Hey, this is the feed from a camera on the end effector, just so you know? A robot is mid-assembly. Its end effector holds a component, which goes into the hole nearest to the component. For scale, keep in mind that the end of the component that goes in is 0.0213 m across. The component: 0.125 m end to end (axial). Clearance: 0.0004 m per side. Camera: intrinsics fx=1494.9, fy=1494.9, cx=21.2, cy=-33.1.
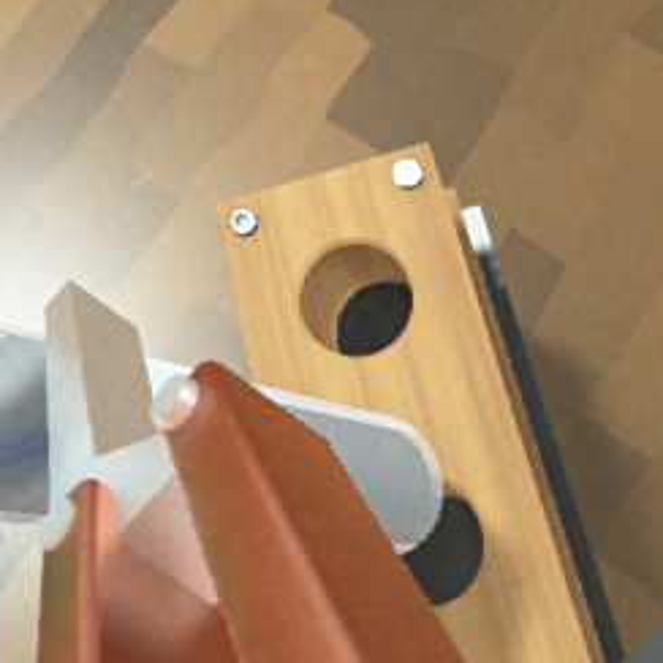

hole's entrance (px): (419, 539)
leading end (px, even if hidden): (382, 485)
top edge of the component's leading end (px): (375, 423)
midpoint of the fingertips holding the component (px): (22, 398)
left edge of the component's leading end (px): (328, 489)
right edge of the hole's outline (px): (482, 536)
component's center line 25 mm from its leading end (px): (306, 472)
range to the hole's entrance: 29.4 cm
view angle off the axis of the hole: 11.2°
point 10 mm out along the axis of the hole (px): (408, 533)
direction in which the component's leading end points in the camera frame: [0.62, 0.32, 0.71]

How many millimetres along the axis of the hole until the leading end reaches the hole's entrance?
Unclear when looking along the axis: roughly 17 to 48 mm. A side view would settle it.
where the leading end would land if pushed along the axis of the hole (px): (423, 510)

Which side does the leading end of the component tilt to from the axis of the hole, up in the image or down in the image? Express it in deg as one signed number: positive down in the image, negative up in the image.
-1.8

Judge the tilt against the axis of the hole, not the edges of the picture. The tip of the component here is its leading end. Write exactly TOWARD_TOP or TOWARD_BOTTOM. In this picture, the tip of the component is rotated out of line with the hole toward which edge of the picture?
TOWARD_TOP

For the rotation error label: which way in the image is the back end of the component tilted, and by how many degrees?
Left, 14.9°

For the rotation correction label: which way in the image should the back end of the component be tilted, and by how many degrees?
Right, 14.9°

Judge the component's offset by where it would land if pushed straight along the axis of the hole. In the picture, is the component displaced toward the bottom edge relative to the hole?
No

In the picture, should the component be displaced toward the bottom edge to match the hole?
Yes
